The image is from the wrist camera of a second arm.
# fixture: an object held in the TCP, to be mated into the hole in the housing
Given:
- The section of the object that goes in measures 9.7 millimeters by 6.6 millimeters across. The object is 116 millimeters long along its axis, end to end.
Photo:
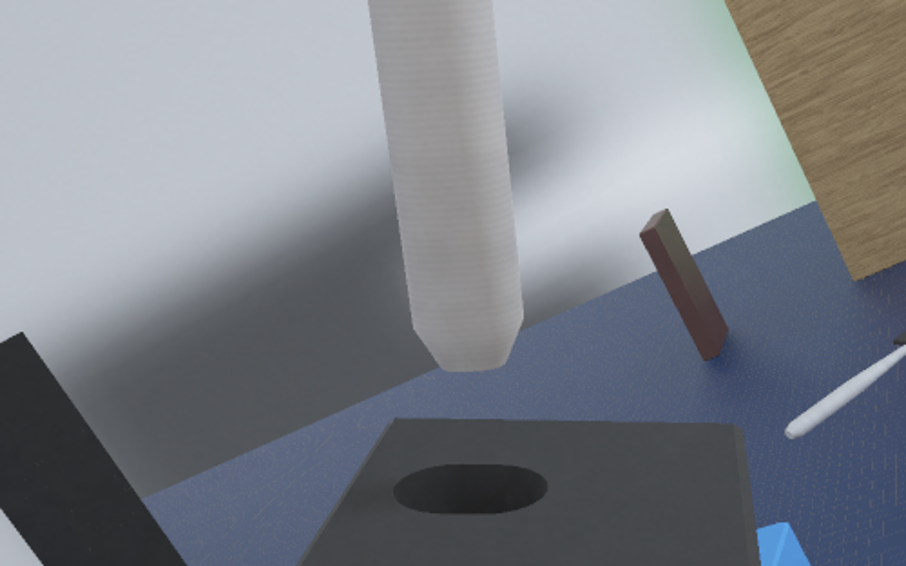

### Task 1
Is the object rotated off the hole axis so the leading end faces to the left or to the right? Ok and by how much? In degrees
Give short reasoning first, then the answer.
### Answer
Leading end at (473, 363)
20 mm back along its center line: (446, 137)
If it were straight, that would be at (463, 135)
The difference has a component of 17.1 px to the left
At about 12.24 px/mm, that's 17.1 / 12.24 = 1.4 mm
Its back end leans asin(1.4 / 20) = 4° that way, so its leading end points to the right
=> right, 4°
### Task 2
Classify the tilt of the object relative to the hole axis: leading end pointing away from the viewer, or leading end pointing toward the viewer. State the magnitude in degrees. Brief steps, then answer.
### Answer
Leading end at (473, 363)
20 mm back along its center line: (446, 137)
If it were straight, that would be at (463, 135)
The difference has a component of 1.5 px toward the viewer
At about 1.61 px/mm, that's 1.5 / 1.61 = 0.9 mm
Its back end leans asin(0.9 / 20) = 3° that way, so its leading end points away from the viewer
=> away, 3°
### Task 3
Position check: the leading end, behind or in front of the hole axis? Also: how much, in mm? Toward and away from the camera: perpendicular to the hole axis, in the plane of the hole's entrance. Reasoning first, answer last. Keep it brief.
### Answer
Leading end at (473, 363), hole at (471, 488)
Gap along the axis ≈ 13.2 mm
Pushed straight in, it lands at (479, 498)
Its miss has a component of 11.3 px toward the viewer
Scale that way ≈ 4.42 px/mm
Offset = 11.3 / 4.42 = 2.6 mm
=> in front, 2.6 mm
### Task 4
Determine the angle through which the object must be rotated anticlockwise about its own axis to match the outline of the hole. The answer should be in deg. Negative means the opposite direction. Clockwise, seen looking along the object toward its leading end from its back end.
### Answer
-4
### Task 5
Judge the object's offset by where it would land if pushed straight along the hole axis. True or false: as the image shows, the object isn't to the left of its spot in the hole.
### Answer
True
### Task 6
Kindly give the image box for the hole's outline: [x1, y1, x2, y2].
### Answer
[393, 464, 547, 514]
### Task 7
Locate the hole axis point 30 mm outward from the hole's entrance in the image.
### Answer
(456, 169)
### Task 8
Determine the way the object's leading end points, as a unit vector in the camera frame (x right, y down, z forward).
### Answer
[0.05, 0.92, 0.39]
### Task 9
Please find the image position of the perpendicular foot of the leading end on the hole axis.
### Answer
(465, 354)
